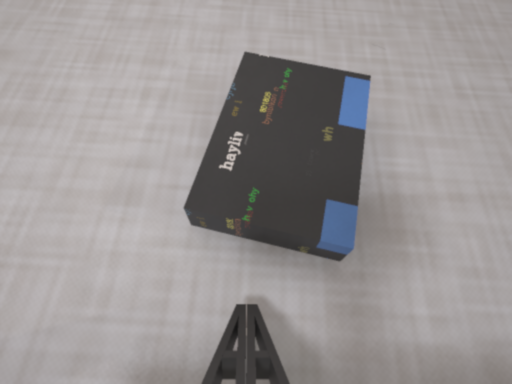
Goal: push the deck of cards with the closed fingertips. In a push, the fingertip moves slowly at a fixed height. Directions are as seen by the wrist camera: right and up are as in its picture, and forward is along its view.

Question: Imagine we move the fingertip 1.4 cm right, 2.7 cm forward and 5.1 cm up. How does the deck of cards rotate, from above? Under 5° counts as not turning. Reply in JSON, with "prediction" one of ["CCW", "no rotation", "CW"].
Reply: {"prediction": "no rotation"}
